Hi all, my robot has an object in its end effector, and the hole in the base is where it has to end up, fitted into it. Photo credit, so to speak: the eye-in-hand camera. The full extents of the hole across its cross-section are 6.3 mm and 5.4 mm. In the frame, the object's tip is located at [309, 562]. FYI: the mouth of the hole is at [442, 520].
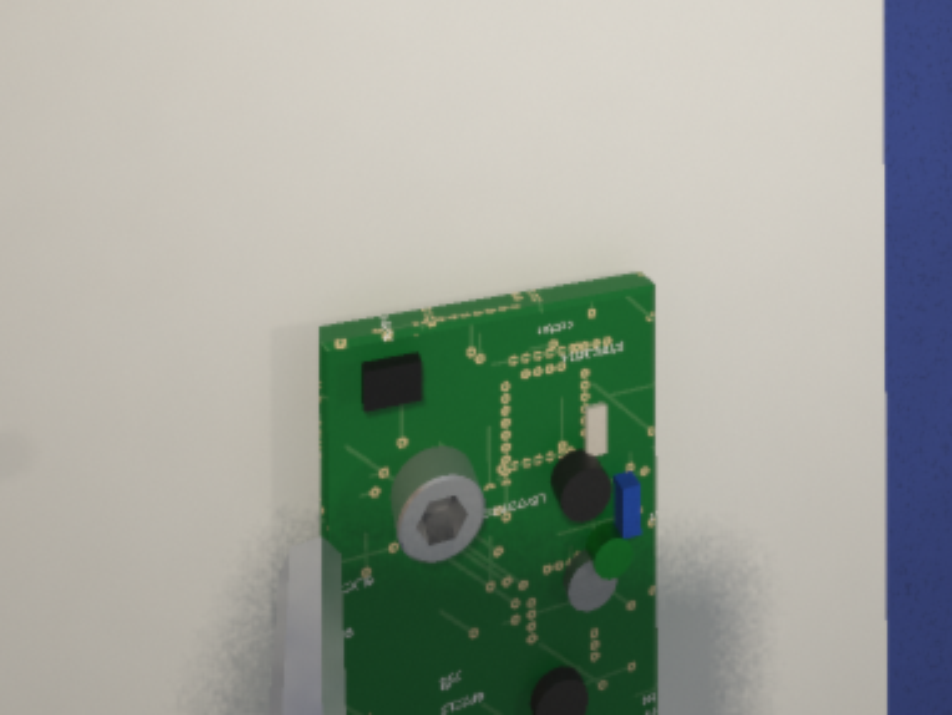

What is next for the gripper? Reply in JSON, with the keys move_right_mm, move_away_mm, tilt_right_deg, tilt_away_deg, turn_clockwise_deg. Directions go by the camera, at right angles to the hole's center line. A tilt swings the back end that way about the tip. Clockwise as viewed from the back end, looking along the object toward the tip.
{"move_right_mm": 13.8, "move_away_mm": 12.6, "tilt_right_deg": 2, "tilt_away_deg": -1, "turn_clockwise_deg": 7}
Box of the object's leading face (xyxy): [279, 535, 339, 590]
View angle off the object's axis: 33°
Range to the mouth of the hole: 14.2 cm
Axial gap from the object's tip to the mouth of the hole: 18.6 mm
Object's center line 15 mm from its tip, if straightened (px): [314, 666]
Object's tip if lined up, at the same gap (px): [469, 616]
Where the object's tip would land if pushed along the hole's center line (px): [305, 469]
